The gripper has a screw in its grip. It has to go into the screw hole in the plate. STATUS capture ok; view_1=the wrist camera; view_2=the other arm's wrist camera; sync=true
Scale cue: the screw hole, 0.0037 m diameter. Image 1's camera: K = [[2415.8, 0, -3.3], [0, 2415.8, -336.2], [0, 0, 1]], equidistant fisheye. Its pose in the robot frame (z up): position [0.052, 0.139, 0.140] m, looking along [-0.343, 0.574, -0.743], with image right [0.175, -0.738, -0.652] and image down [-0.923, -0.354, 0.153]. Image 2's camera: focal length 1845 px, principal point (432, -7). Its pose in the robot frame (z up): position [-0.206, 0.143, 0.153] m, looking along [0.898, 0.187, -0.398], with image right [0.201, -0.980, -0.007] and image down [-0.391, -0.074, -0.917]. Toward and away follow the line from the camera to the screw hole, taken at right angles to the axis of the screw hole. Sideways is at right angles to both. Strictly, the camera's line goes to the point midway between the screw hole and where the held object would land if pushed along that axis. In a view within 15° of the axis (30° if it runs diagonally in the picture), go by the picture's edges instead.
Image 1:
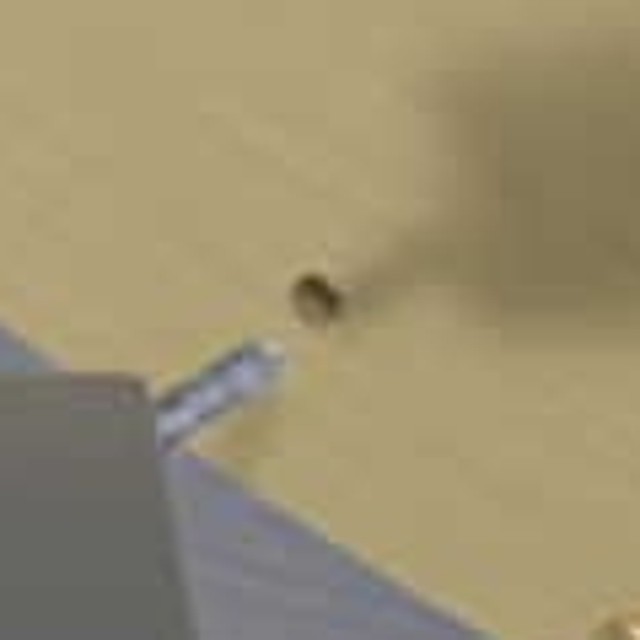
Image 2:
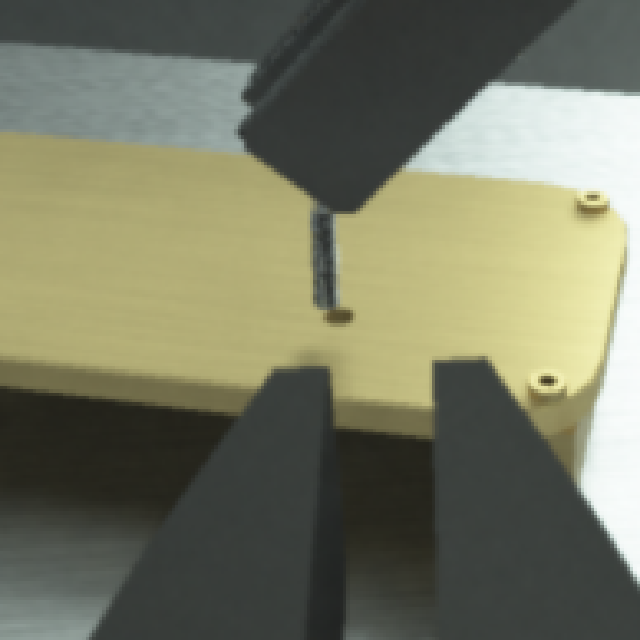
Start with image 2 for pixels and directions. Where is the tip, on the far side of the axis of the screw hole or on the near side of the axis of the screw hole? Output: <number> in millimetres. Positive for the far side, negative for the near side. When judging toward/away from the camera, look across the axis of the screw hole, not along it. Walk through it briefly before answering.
Image 2: tip at (326, 304), screw hole at (339, 316)
Image 1: tip at (261, 361), screw hole at (316, 302)
Let g be the gap along the axis, d the offset away from image 2's camera, and s the offset to the right in image 2
s ≈ -1.4 mm
In image 2 it looks 1.5 mm out along the axis: 0.84 g + 0.55 d = 1.5
In image 1 it looks 4.6 mm out along the axis: 0.65 g - 0.5 d - 0.57 s = 4.6
Solving: g = 3.7 mm, d = -2.9 mm
Answer: -2.9
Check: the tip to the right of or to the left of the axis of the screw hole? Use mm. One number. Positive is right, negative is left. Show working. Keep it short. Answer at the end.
Tip at (326, 304), screw hole at (339, 316)
Gap along the axis ≈ 3.7 mm
Pushed straight in, it lands at (327, 330)
Its miss has a component of 11.9 px left
Scale that way ≈ 8.54 px/mm
Offset = 11.9 / 8.54 = 1.4 mm
Answer: -1.4
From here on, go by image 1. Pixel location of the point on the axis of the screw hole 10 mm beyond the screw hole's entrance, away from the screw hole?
(217, 364)
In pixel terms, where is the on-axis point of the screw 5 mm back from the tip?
(210, 393)
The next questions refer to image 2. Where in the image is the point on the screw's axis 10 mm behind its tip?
(323, 229)
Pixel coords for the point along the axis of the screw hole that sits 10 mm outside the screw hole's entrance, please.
(336, 243)
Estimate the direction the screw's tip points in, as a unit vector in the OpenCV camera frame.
[0.01, 0.92, 0.40]
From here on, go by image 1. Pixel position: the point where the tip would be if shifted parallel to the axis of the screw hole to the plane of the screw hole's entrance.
(296, 339)
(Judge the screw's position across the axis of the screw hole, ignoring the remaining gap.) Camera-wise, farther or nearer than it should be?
Farther
